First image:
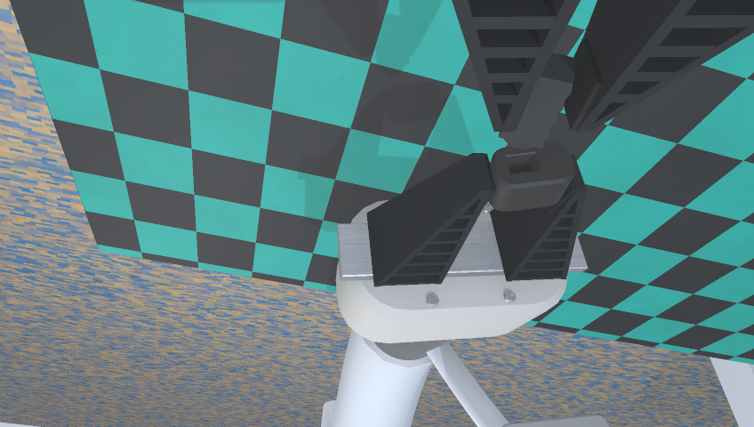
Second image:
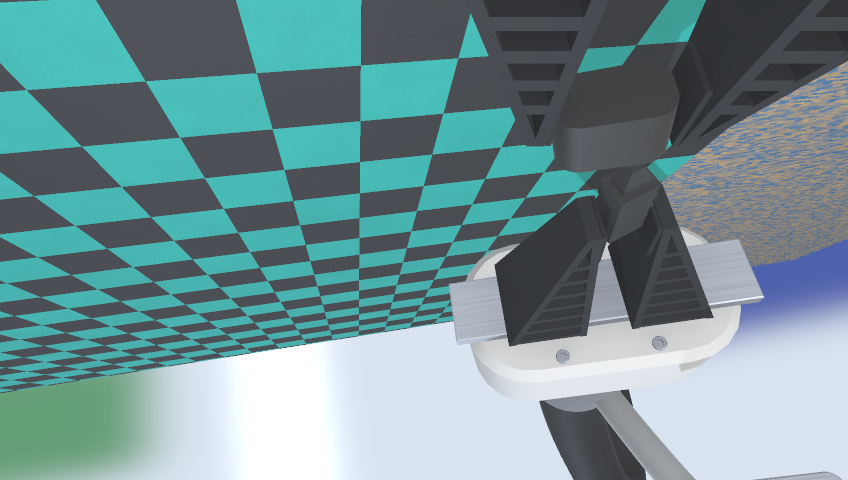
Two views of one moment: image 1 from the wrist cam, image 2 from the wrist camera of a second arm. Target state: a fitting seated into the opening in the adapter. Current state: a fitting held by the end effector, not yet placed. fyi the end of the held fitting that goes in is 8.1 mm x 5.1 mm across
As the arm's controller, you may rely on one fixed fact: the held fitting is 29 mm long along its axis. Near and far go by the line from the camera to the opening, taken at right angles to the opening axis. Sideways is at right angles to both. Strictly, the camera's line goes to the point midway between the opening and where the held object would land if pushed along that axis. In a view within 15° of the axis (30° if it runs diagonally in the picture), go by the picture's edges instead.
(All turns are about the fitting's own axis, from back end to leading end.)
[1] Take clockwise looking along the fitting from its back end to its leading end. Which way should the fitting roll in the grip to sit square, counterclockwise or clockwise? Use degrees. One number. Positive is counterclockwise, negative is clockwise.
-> 20
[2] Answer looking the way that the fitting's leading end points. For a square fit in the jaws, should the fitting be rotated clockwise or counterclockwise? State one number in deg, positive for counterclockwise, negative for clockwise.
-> 20
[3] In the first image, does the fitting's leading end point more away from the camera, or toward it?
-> away
